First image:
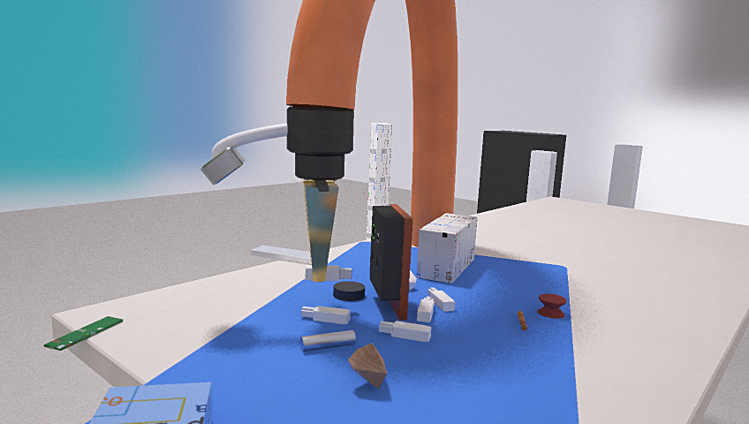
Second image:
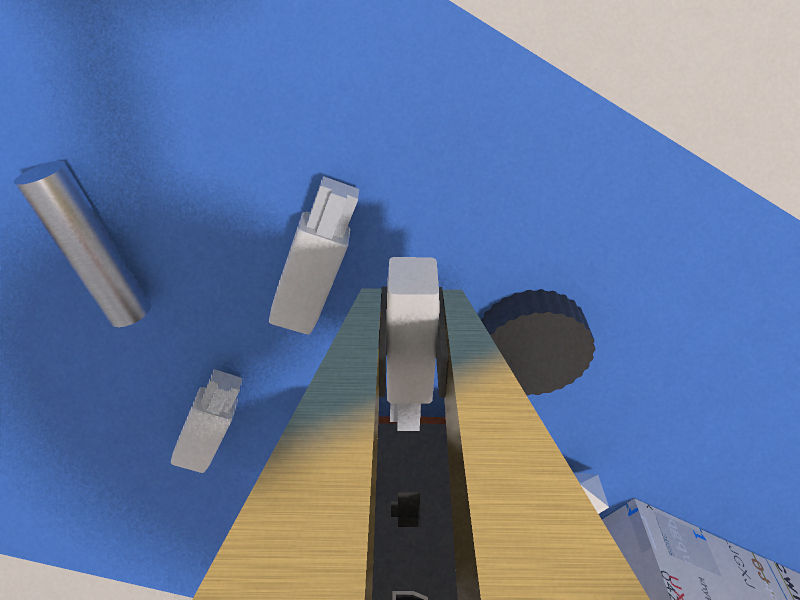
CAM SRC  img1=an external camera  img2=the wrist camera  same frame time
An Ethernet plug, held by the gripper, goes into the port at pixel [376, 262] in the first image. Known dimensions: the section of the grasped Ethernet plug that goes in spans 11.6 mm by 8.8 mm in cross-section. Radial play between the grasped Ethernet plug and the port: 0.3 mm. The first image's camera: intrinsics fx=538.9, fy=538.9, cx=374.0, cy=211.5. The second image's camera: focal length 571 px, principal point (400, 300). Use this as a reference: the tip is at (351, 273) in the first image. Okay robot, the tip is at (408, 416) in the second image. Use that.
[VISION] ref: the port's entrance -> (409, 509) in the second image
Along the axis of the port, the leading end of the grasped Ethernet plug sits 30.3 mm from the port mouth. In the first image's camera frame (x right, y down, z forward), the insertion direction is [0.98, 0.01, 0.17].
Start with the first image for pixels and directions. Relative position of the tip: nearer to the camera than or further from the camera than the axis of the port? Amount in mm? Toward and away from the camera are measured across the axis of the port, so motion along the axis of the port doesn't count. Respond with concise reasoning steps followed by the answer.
The first image: tip at (351, 273), port at (376, 262)
The second image: tip at (408, 416), port at (409, 509)
Let g be the gap along the axis, d the offset away from the first image's camera, and s the offset downward in the first image
s ≈ 12.5 mm
In the first image it looks 30.3 mm out along the axis: 0.98 g + 0.18 d = 30.3
In the second image it looks -1.5 mm across the axis (right is positive): 0.94 d - 0.35 s = -1.5
Solving: g = 30.4 mm, d = 3.1 mm
Final answer: further, 3.1 mm
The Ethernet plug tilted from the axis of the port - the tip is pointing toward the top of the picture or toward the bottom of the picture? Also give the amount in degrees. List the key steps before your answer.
Tip at (351, 273)
50 mm back along its center line: (309, 272)
If it were straight, that would be at (308, 274)
The difference has a component of 1.3 px toward the top of the picture
At about 0.86 px/mm, that's 1.3 / 0.86 = 1.5 mm
Its rear end leans asin(1.5 / 50) = 2° that way, so its tip points toward the bottom of the picture
Final answer: down, 2 degrees
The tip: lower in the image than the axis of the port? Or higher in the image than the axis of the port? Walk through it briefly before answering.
Tip at (351, 273), port at (376, 262)
Gap along the axis ≈ 30.3 mm
Pushed straight in, it lands at (376, 273)
Its miss has a component of 10.5 px toward the bottom of the picture
Scale that way ≈ 0.84 px/mm
Offset = 10.5 / 0.84 = 12.5 mm
Final answer: lower
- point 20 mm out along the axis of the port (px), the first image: (360, 263)
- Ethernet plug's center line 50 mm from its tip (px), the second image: (412, 289)
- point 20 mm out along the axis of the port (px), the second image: (410, 471)
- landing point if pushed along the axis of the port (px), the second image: (406, 475)
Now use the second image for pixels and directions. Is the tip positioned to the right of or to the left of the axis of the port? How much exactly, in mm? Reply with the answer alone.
left, 1.4 mm
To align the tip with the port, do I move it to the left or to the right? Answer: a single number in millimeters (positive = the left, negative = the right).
-1.4
